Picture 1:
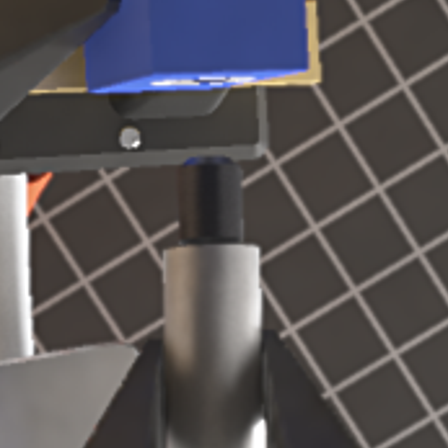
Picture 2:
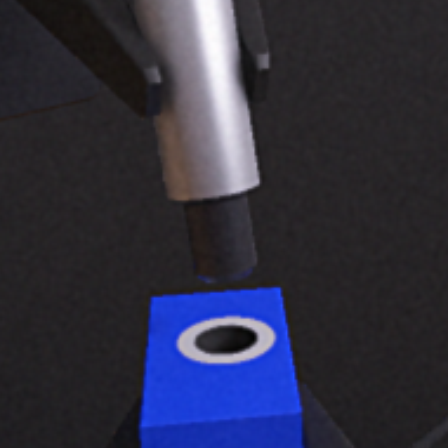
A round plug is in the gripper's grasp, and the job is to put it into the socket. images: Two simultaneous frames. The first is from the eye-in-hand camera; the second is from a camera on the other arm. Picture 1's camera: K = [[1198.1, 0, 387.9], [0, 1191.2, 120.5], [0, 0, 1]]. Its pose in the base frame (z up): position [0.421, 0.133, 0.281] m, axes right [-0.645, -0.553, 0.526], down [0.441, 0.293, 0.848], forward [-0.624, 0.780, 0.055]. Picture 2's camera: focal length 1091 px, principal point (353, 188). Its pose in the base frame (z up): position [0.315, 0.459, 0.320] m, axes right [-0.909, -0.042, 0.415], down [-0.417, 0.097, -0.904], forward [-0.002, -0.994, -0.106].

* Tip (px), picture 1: (209, 159)
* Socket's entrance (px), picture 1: (203, 81)
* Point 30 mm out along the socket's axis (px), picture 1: (214, 277)
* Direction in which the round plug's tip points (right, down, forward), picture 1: [-0.05, -0.98, 0.21]
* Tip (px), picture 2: (227, 276)
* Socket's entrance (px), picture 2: (226, 339)
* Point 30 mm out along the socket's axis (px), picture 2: (214, 163)
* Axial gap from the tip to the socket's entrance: 12.0 mm
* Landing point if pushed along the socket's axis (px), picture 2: (231, 345)
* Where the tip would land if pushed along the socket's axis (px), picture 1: (204, 82)
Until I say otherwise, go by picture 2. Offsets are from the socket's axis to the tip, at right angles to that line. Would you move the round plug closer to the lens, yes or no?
No
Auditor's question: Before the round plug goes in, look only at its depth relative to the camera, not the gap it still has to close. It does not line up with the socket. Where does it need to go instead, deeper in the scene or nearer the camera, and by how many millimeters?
Deeper in the scene, 2.1 mm
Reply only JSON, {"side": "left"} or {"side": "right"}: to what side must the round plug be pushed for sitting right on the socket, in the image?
{"side": "left"}
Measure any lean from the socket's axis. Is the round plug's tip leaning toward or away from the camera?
It's leaning toward the camera.
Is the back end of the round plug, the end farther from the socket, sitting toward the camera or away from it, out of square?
Away from it
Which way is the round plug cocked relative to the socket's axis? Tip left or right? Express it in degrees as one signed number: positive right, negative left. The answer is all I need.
5
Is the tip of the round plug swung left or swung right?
It's swung right.
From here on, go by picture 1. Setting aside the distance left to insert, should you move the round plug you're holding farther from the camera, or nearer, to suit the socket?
Nearer
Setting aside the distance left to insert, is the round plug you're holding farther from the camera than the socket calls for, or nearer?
Farther
